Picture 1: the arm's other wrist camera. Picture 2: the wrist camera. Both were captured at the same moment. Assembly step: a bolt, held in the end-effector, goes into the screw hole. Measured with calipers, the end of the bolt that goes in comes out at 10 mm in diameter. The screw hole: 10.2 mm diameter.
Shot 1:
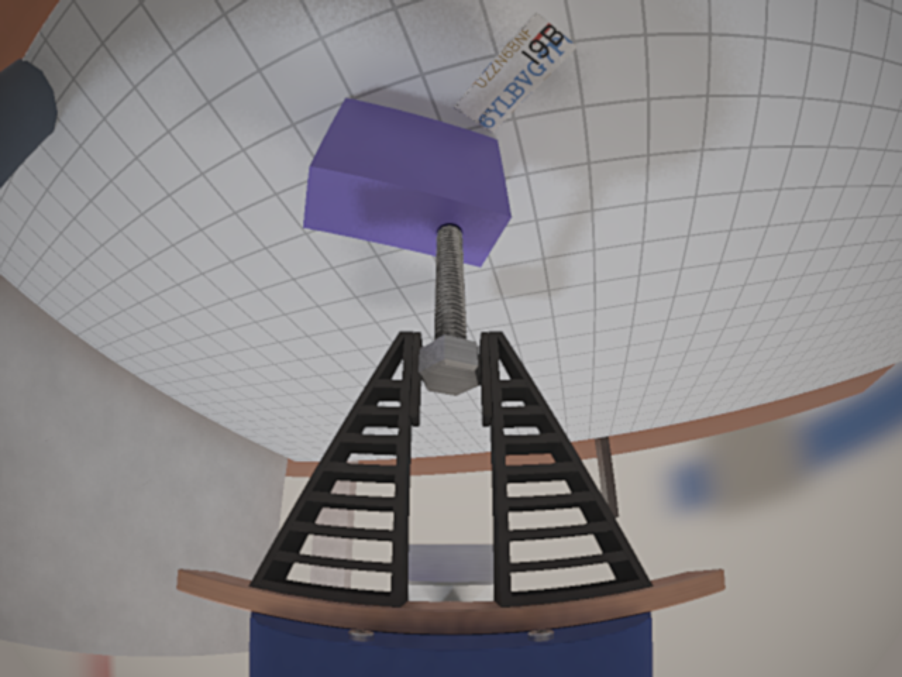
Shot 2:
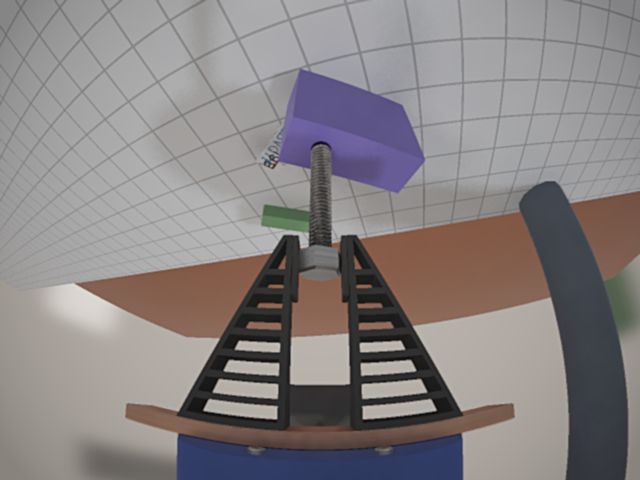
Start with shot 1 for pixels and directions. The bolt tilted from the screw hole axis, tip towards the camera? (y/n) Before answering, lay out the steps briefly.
If it were straight, the bolt would be seen about 43° from end-on
It's seen about 36° from end-on
Its rear end leans 43 - 36 = 7° towards the camera, so its tip points away from the camera
Final answer: No
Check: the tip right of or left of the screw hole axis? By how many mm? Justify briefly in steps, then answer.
Tip at (449, 236), screw hole at (449, 232)
Gap along the axis ≈ 1.7 mm
Pushed straight in, it lands at (449, 233)
Its miss has a component of 0.2 px left
Scale that way ≈ 2.62 px/mm
Offset = 0.2 / 2.62 = 0.1 mm
Final answer: Left, 0.1 mm
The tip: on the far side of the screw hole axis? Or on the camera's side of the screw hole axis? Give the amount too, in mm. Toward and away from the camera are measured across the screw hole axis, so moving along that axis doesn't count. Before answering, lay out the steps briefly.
Shot 1: tip at (449, 236), screw hole at (449, 232)
Shot 2: tip at (321, 150), screw hole at (321, 148)
Let g be the gap along the axis, d the offset away from shot 1's camera, and s the offset to the right in shot 1
s ≈ -0.1 mm
In shot 1 it looks 1.2 mm out along the axis: 0.67 g + 0.74 d = 1.2
In shot 2 it looks 1.0 mm out along the axis: 0.63 g - 0.78 d - 0.01 s = 1.0
Solving: g = 1.7 mm, d = 0.1 mm
Final answer: Far side, 0.1 mm
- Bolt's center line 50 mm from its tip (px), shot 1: (450, 338)
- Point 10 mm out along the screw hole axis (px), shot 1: (449, 251)
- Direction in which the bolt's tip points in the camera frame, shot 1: [-0.01, -0.77, 0.63]
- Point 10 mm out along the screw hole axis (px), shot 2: (321, 161)
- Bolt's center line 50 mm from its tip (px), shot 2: (320, 240)
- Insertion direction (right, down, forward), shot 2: [0.00, -0.84, 0.54]
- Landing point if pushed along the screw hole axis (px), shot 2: (321, 148)
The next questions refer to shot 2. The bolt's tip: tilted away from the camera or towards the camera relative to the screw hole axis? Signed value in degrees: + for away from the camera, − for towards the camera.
-7
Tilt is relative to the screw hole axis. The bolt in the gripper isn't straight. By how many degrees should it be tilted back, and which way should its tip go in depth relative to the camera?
7°, tip away from the camera
